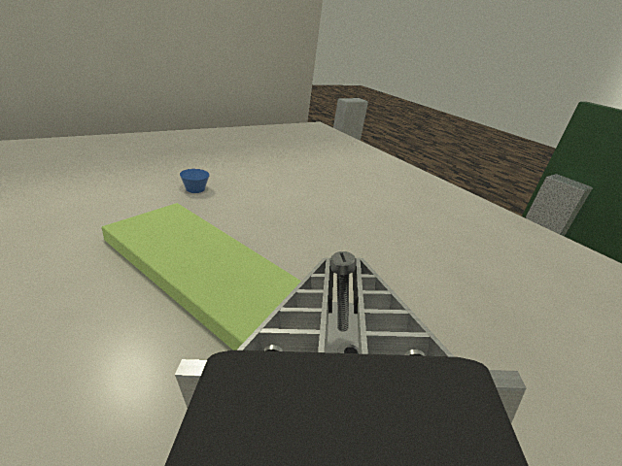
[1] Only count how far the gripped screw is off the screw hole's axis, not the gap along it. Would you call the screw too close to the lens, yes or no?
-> No

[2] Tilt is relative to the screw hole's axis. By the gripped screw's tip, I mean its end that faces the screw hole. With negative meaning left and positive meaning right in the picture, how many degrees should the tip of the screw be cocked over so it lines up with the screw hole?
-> -10°

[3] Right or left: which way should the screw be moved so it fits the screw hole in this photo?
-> right
